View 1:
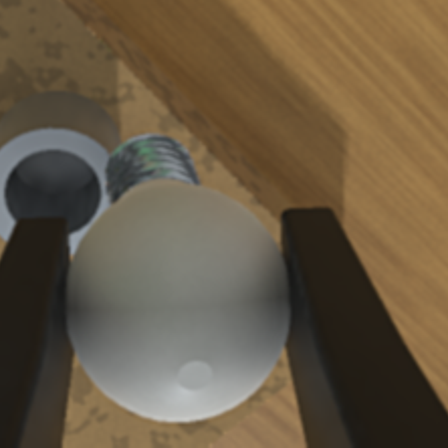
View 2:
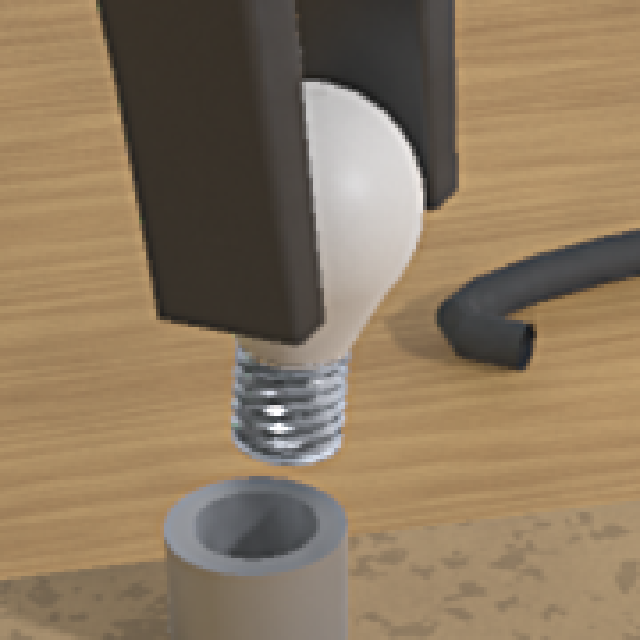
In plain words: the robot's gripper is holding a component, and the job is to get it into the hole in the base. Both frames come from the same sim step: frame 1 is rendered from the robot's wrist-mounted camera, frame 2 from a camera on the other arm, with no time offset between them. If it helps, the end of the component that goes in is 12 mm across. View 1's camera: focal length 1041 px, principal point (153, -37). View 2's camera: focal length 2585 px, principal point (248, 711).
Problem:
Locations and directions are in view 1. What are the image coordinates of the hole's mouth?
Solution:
(53, 193)

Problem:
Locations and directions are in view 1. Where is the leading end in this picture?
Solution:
(149, 171)

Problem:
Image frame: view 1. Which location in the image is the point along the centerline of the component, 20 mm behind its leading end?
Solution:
(169, 263)

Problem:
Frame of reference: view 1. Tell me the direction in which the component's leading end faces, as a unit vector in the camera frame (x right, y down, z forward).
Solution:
[-0.12, -0.32, 0.94]

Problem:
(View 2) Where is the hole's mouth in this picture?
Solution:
(255, 524)

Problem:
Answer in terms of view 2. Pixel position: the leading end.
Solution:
(285, 440)

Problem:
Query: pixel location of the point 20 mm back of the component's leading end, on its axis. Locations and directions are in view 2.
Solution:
(298, 264)

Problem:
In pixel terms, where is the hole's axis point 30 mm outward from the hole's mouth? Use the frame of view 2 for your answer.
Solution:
(245, 253)

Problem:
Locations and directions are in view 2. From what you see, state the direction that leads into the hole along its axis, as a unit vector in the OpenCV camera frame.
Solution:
[0.03, 0.80, 0.59]

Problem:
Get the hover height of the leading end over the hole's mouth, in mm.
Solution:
2.2

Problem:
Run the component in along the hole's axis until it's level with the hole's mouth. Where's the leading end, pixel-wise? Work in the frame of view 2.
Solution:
(286, 458)

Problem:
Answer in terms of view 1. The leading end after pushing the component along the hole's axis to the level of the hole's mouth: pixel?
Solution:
(148, 164)

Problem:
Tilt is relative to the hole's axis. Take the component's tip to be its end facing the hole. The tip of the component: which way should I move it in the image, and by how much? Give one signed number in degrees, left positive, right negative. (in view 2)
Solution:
-5.0°

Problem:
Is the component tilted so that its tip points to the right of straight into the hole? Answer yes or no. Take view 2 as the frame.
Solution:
no

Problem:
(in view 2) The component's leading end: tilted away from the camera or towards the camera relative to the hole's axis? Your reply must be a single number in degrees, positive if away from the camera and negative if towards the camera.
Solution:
-1.5

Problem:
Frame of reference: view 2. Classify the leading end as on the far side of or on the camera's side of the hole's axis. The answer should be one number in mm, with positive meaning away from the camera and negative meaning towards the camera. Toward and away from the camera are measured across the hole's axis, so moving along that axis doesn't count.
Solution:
12.7
